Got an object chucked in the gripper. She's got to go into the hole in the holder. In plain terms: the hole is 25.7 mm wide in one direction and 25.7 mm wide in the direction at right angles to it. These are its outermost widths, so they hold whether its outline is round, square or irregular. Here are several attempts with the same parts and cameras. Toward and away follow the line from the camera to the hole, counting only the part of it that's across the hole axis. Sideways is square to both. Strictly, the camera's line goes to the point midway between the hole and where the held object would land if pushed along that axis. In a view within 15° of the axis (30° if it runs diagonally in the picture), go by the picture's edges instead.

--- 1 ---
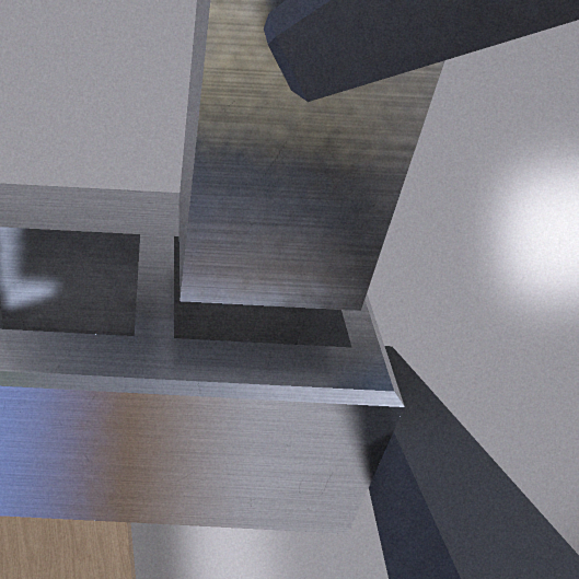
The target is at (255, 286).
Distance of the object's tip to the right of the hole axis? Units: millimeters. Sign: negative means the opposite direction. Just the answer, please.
0

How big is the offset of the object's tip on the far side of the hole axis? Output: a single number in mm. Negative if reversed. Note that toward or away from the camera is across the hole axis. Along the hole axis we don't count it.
0

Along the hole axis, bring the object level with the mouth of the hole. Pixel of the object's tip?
(255, 286)

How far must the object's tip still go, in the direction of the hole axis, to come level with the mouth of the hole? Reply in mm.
7 mm

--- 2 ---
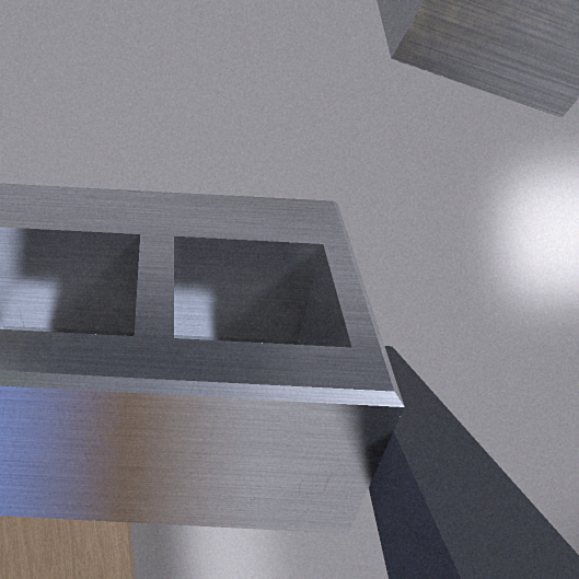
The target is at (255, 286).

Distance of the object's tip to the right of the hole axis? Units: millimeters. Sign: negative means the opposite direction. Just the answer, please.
20

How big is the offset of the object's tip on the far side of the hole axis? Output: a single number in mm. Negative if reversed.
24

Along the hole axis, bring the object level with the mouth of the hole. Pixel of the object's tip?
(394, 235)

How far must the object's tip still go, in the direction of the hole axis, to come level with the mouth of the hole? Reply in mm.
33 mm
